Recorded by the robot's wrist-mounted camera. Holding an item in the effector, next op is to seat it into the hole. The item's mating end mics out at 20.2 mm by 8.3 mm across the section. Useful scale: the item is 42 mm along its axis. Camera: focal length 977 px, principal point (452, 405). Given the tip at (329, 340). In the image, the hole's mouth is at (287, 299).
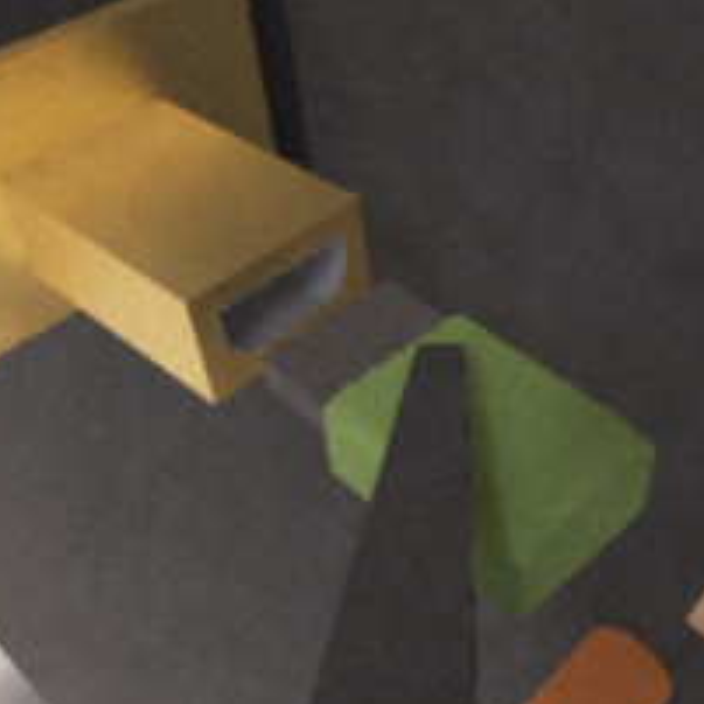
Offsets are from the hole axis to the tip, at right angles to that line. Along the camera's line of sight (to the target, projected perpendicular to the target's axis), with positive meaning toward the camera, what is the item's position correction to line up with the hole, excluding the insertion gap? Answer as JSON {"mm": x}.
{"mm": -1.2}
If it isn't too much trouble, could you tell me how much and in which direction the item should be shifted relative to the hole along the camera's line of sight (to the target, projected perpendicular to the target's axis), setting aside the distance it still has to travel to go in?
1.2 mm away from the camera
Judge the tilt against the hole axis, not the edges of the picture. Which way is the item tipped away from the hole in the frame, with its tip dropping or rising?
rising
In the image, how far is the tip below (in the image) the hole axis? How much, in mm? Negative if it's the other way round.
+1.7
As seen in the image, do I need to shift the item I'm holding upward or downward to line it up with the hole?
upward
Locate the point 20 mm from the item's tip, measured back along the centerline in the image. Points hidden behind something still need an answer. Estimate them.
(440, 423)
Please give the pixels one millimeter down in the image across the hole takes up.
7.6
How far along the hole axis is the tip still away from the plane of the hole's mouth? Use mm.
10.3 mm
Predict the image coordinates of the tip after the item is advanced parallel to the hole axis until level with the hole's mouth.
(275, 308)
